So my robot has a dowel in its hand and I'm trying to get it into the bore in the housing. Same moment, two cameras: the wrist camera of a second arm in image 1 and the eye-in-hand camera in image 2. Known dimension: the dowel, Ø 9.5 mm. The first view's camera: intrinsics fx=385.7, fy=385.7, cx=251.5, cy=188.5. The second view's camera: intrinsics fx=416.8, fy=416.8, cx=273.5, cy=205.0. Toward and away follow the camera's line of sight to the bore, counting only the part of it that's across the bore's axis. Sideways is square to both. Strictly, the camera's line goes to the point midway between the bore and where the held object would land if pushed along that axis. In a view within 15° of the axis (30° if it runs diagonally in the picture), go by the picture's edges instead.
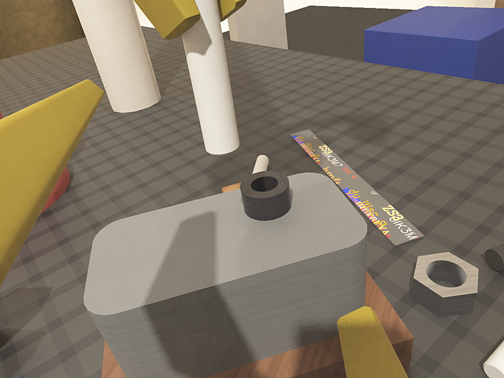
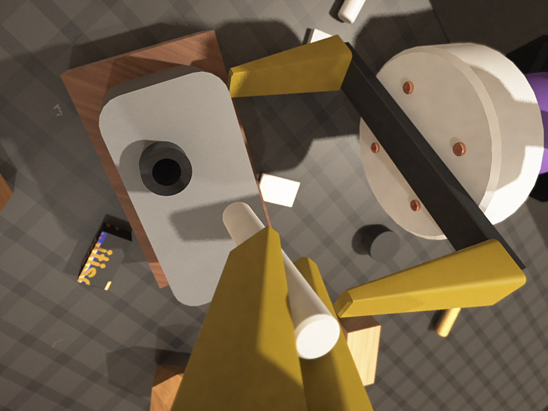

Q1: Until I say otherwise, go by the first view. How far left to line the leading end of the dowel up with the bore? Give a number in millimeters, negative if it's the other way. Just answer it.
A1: -10.7

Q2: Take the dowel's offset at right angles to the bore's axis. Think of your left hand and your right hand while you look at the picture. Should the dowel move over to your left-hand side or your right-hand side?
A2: It should move over to the right-hand side.

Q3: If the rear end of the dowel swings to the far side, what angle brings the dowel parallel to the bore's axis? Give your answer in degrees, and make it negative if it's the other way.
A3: -1

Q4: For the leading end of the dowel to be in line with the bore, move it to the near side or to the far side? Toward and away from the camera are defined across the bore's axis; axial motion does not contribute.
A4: far side

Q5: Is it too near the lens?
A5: Yes
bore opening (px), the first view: [264, 183]
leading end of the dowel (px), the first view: [223, 148]
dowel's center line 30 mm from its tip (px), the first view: [202, 35]
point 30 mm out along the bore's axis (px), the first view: [252, 102]
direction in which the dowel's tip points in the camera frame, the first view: [0.12, 0.84, 0.53]
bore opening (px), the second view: [166, 172]
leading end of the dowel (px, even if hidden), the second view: [237, 215]
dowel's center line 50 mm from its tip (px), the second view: [293, 303]
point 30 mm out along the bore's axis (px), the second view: [178, 202]
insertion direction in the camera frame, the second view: [-0.33, -0.35, 0.88]
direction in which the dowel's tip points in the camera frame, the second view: [-0.31, -0.34, 0.89]
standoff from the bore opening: 24.8 mm
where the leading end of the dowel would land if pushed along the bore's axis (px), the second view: [219, 190]
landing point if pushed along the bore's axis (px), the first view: [237, 218]
